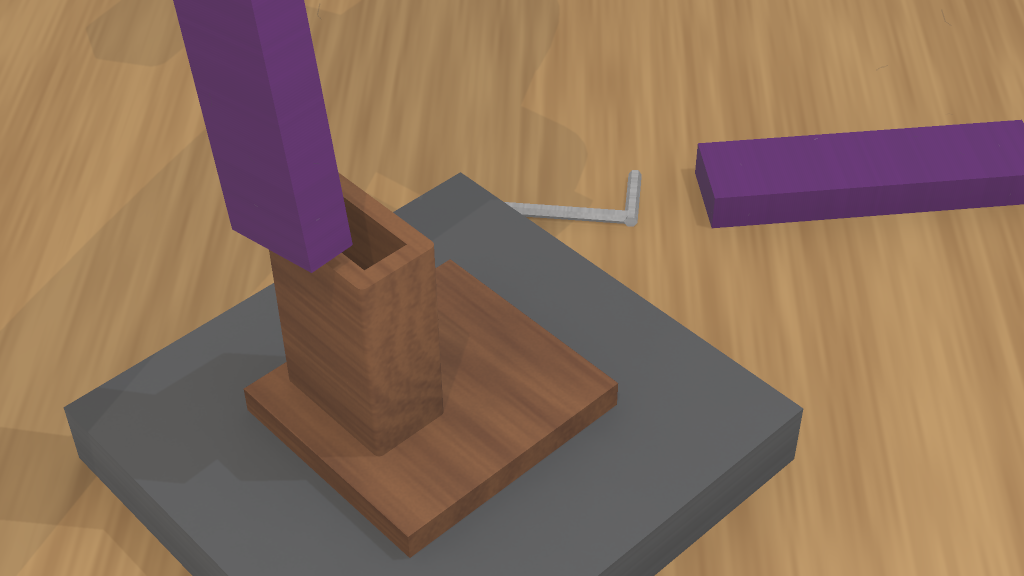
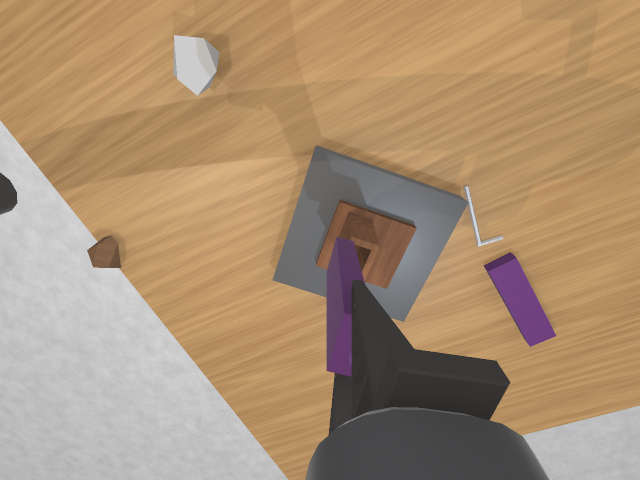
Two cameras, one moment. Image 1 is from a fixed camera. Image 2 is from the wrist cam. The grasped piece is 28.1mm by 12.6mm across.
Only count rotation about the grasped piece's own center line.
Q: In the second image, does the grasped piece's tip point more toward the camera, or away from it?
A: away
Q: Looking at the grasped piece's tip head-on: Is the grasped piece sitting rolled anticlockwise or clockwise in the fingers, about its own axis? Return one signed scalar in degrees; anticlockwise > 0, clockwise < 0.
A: 4.3
